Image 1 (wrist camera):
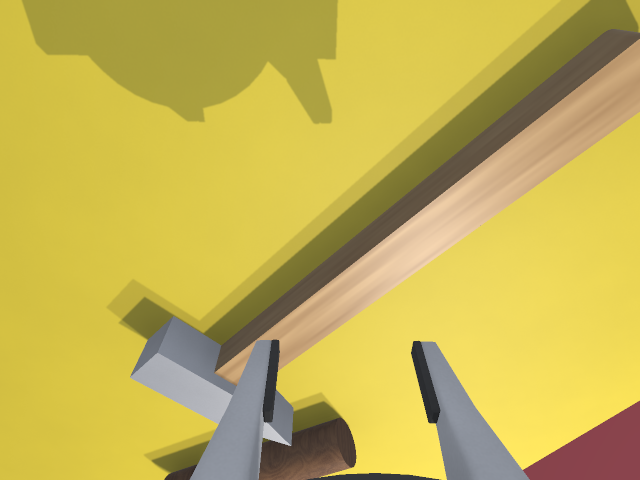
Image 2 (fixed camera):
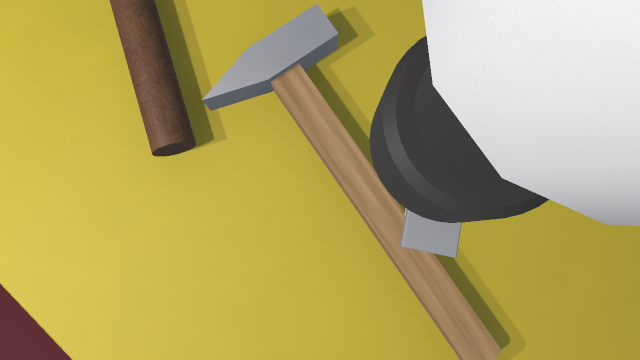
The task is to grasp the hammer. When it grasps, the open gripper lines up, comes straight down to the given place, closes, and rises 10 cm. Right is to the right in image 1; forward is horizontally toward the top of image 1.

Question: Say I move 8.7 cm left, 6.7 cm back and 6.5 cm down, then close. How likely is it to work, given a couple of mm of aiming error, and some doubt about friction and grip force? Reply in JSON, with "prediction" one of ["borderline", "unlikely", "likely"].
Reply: {"prediction": "unlikely"}

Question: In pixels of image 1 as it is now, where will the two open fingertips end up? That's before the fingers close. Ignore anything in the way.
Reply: (134, 342) and (212, 342)

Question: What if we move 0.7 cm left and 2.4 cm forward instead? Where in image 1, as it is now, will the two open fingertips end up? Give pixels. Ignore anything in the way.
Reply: (250, 286) and (397, 287)

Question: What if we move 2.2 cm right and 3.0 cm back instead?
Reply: (345, 404) and (462, 405)
